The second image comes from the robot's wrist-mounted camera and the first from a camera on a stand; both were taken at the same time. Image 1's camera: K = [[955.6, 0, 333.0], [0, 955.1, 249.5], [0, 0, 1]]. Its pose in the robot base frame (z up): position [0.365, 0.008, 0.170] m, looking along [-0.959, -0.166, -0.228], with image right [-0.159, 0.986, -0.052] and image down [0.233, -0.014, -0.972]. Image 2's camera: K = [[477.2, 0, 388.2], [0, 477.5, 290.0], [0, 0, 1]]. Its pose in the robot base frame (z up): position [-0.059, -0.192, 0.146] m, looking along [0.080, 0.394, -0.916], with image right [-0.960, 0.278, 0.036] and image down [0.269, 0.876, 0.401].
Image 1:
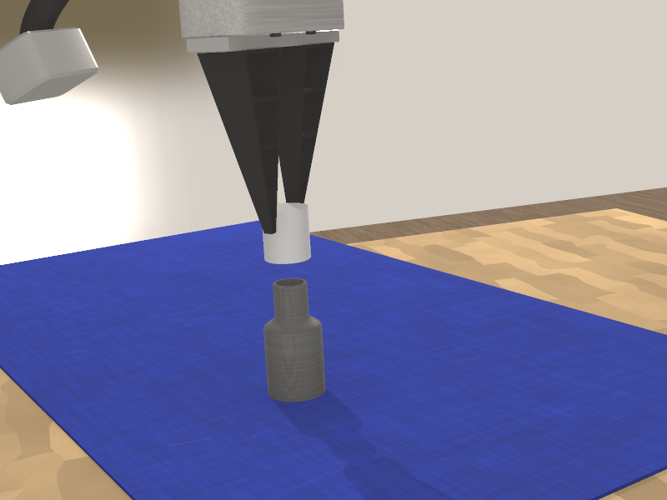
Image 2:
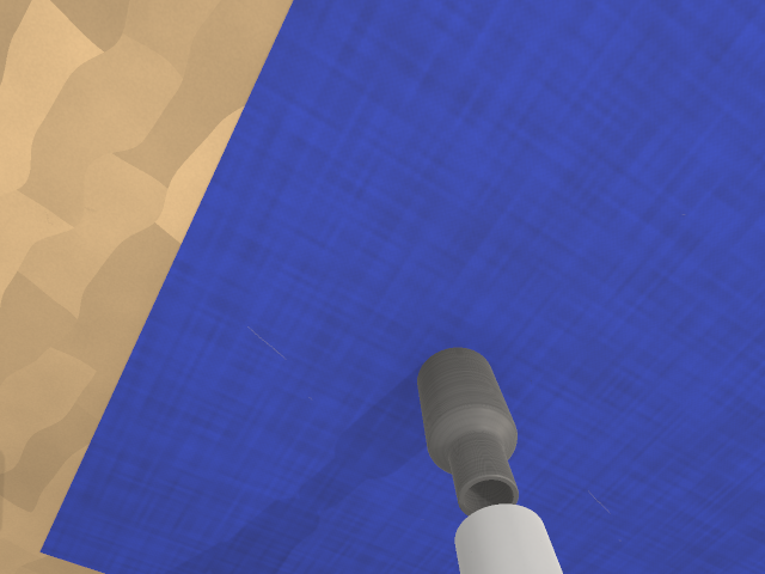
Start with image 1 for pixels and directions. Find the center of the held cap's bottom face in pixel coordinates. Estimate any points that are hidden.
(287, 258)
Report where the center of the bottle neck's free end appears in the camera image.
(289, 282)
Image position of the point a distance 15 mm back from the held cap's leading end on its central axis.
(285, 227)
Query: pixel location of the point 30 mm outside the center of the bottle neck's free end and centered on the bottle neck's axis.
(285, 219)
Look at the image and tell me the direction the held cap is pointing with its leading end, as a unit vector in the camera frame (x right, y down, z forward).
[0.05, 0.97, 0.23]
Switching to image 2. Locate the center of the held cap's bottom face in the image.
(499, 536)
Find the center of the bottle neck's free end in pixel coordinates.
(488, 498)
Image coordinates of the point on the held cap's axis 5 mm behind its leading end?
(504, 555)
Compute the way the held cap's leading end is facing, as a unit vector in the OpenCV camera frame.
[-0.04, -0.40, 0.92]
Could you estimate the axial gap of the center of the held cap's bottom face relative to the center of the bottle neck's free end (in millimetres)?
11.5
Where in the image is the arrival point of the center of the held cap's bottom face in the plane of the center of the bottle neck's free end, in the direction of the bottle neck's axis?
(488, 498)
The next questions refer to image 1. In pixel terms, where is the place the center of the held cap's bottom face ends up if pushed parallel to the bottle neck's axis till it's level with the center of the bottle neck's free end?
(289, 282)
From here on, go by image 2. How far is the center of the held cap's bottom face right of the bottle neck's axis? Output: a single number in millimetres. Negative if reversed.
+0.1
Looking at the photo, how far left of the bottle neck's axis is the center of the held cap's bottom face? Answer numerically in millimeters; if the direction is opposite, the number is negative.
-0.1
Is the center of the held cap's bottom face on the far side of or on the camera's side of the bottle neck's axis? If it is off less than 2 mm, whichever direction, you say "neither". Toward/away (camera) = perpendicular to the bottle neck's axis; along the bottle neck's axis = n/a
neither
